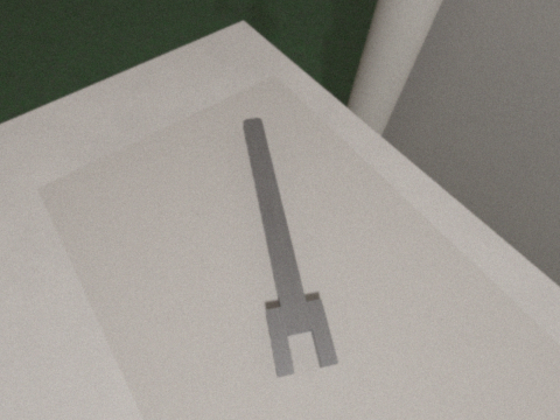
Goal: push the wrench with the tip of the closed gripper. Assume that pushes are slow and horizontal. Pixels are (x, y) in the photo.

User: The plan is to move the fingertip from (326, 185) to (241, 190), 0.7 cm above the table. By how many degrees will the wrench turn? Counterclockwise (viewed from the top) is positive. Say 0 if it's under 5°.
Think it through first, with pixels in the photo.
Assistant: In the photo, it goes mostly left.
The center of mass is at (276, 233).
The push's line passes above the center of mass.
Pushing left, above the center of mass, turns it counterclockwise.
Answer: 20
